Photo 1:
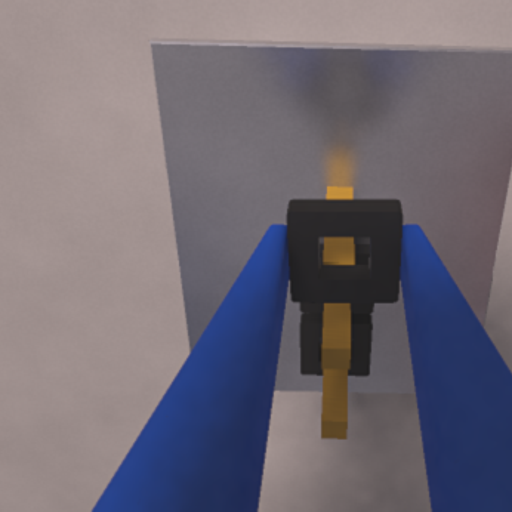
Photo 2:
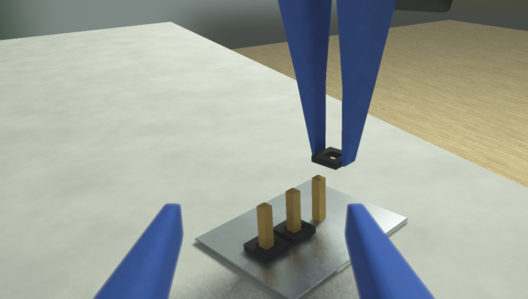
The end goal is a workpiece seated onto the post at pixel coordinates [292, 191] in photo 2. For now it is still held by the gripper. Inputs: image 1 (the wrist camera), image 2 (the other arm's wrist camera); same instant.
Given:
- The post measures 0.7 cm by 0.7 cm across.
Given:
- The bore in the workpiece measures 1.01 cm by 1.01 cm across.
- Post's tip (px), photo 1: (336, 358)
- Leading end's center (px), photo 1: (344, 244)
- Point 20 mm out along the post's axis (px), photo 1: (334, 430)
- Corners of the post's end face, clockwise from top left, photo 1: (322, 348), (350, 348), (349, 369), (321, 368)
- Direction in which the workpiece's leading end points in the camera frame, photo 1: [0.00, -0.45, 0.89]
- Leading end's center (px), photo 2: (332, 161)
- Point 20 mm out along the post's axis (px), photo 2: (291, 163)
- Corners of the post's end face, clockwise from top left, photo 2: (285, 191), (292, 187), (300, 190), (292, 194)
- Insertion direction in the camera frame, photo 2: [0.05, 0.92, 0.39]
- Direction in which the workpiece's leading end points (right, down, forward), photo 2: [0.05, 0.92, 0.38]
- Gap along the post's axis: 8.1 mm
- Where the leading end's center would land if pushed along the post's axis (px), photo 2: (332, 171)
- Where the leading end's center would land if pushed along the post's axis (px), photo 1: (344, 222)
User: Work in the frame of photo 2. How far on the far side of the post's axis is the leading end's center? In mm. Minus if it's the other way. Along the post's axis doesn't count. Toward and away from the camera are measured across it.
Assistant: 29.3
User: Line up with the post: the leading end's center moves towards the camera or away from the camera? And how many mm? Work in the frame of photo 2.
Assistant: Towards, 29.3 mm
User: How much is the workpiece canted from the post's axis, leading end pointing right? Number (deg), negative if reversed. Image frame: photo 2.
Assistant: 0
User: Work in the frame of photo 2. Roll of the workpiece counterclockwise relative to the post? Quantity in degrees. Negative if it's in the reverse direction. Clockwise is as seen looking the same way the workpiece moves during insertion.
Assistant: 2
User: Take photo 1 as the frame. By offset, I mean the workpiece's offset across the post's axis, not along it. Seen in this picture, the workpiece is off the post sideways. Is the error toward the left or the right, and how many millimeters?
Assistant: Toward the right, 1.7 mm
